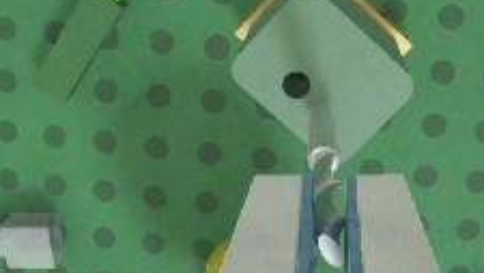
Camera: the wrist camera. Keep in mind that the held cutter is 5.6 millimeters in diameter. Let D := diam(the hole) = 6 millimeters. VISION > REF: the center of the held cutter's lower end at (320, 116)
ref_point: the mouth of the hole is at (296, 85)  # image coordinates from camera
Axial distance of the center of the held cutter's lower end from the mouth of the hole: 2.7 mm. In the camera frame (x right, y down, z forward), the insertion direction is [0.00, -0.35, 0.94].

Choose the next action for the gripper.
Move the held cutter 6 mm left and 5 mm closer to the camera. Then push it straight in.
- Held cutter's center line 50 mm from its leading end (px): (328, 215)
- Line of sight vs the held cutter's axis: 17°
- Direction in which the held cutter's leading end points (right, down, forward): [-0.03, -0.35, 0.94]
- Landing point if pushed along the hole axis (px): (320, 112)
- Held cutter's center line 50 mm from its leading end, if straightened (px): (317, 217)
